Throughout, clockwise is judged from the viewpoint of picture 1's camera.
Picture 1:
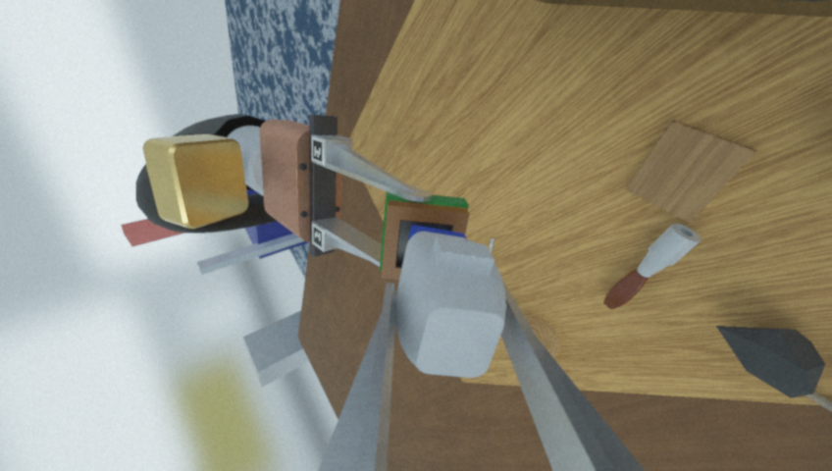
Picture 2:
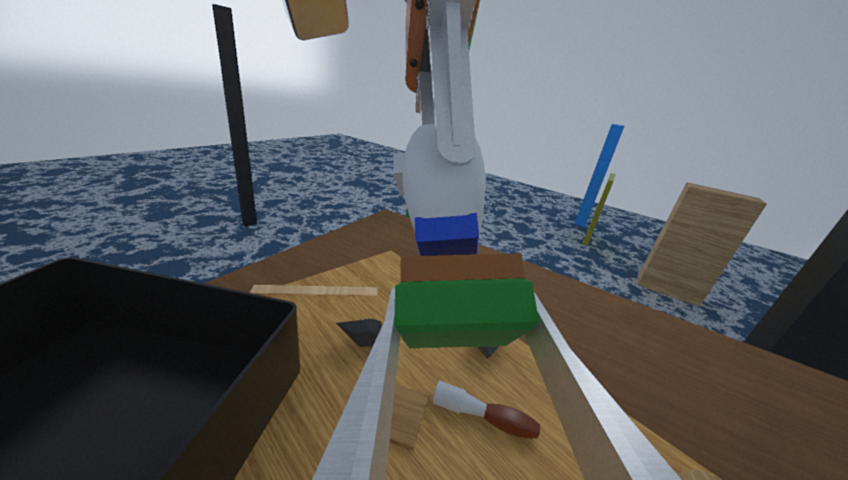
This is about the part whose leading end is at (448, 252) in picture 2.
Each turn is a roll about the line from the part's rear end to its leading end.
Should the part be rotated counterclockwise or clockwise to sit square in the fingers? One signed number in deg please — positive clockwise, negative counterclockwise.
-13.6

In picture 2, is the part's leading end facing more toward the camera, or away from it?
toward
